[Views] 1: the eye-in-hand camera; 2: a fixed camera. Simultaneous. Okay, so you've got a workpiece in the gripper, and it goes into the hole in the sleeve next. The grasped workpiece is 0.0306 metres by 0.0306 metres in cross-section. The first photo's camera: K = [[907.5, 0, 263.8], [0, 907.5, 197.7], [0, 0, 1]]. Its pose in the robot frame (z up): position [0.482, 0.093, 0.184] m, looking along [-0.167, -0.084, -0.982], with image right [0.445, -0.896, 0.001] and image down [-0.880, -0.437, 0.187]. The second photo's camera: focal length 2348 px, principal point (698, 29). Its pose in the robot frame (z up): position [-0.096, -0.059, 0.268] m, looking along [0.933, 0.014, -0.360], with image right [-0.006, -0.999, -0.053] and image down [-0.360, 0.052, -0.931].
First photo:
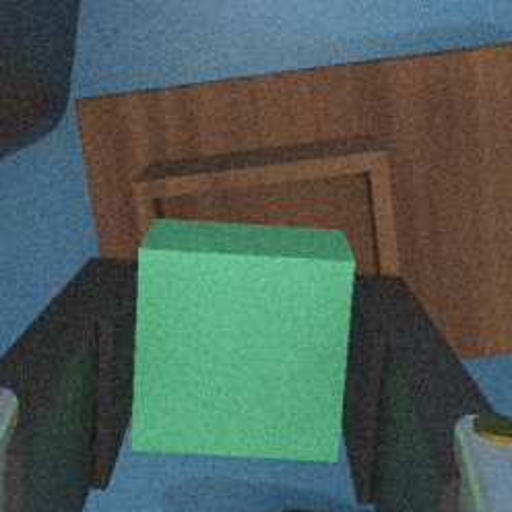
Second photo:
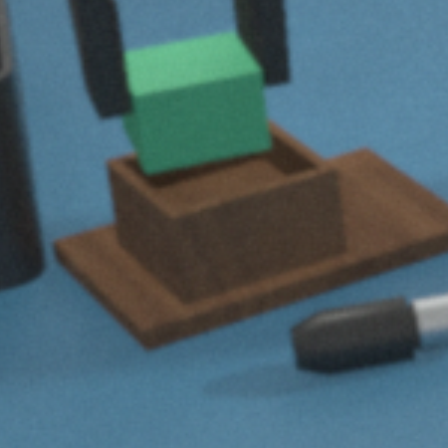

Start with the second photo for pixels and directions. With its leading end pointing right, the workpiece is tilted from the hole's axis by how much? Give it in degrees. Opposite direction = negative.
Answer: 0

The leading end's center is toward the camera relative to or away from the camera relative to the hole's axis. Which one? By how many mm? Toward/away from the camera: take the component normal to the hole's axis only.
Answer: Toward, 3 mm

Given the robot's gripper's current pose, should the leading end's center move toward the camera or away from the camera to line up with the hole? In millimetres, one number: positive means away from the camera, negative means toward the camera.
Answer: 3

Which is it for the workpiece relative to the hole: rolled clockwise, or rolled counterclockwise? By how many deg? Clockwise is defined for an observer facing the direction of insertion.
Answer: Clockwise, 11°
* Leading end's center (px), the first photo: (243, 313)
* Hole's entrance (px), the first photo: (275, 289)
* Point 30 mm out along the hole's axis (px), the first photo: (277, 349)
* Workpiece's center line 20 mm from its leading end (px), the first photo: (240, 357)
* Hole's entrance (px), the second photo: (220, 164)
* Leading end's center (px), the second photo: (196, 139)
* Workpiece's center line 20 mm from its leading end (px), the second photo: (186, 64)
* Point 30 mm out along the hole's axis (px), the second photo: (204, 53)
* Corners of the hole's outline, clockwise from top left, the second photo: (121, 161), (258, 122), (320, 167), (178, 210)
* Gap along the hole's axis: 9 mm
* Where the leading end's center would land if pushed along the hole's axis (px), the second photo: (201, 171)
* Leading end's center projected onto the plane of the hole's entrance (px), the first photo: (244, 298)
